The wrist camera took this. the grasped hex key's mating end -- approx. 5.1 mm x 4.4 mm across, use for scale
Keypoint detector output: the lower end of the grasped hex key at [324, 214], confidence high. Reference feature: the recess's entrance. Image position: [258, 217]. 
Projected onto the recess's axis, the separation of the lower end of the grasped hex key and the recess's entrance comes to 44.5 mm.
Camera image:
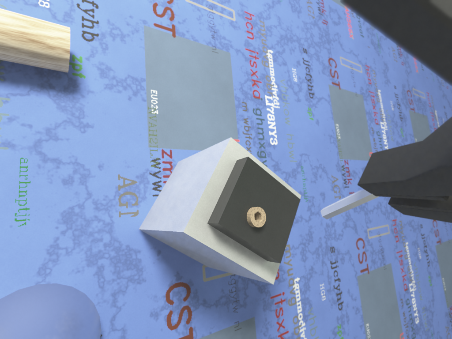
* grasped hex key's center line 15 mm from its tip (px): [351, 201]
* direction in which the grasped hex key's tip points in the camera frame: [-0.41, 0.46, 0.79]
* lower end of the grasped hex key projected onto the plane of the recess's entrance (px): [257, 216]
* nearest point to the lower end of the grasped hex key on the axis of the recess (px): [325, 215]

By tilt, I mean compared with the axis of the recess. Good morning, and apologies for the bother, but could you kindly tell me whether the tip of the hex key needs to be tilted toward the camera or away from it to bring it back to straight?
Toward

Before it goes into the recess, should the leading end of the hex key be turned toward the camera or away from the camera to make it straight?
toward

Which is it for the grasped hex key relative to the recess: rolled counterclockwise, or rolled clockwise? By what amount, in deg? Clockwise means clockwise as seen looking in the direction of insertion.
Unclear from this view: probably between 16° clockwise and 19° counterclockwise. A closer look or another angle would help.

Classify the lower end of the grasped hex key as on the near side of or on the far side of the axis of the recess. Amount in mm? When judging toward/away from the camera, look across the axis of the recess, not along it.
0.4 mm to the near side

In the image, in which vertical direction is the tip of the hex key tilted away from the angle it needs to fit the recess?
Down

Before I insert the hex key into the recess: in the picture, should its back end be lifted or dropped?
Dropped
